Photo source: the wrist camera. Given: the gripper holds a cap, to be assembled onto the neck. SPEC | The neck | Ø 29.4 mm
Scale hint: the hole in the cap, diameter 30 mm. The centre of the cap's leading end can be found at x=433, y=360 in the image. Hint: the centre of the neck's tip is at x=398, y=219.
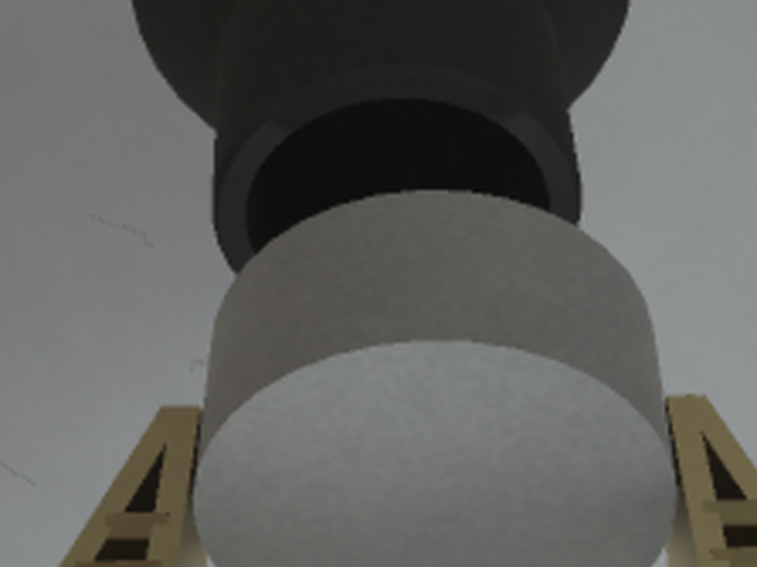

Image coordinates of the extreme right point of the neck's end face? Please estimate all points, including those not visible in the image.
x=575, y=206
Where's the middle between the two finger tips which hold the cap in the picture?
x=434, y=427
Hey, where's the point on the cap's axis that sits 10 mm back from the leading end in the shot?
x=434, y=460
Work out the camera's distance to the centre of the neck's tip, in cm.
13.4 cm
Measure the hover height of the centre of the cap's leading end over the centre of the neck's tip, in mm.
13.4
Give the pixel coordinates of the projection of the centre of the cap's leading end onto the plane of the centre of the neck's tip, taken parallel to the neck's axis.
x=423, y=239
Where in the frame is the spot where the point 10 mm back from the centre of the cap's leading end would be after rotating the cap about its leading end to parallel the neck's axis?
x=441, y=463
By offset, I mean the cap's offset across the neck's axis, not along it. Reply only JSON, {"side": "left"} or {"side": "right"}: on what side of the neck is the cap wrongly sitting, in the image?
{"side": "right"}
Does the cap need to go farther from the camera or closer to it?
Closer to the camera, by 2.4 mm.
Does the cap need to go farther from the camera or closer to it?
Closer to the camera, by 2.4 mm.
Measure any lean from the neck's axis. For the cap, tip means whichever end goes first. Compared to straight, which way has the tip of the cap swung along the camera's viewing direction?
Away from the camera
